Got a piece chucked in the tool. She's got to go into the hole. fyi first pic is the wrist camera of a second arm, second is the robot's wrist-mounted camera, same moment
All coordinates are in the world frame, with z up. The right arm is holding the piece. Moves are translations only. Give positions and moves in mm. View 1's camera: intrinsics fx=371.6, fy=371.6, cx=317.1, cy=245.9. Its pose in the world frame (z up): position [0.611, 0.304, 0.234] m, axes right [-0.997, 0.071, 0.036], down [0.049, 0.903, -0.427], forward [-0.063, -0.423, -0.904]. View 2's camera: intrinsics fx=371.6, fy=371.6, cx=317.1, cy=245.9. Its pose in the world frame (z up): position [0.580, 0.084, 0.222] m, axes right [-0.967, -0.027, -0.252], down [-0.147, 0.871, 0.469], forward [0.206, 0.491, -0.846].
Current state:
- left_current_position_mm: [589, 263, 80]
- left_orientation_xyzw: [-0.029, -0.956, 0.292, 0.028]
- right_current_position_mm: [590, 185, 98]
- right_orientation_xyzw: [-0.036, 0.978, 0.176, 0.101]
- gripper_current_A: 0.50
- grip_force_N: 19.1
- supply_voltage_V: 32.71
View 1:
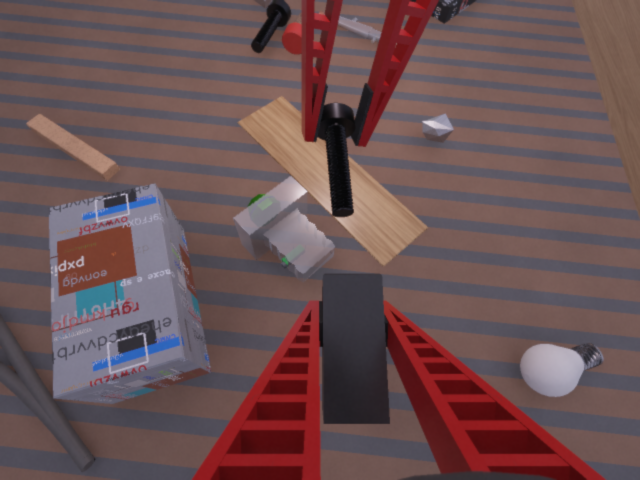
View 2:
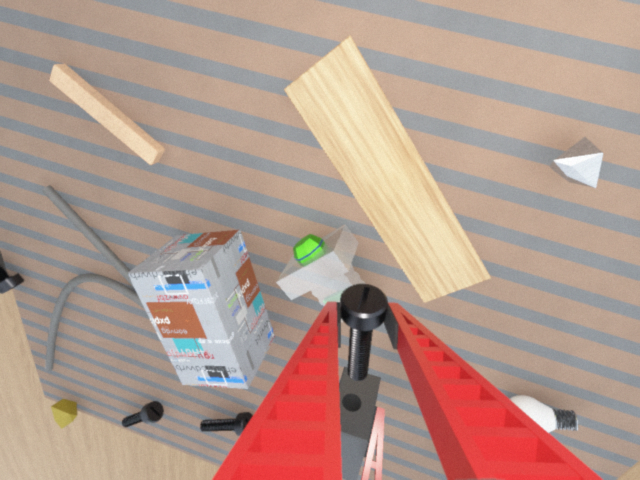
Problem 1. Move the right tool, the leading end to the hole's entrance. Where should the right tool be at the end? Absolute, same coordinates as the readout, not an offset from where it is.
[592, 214, 92]
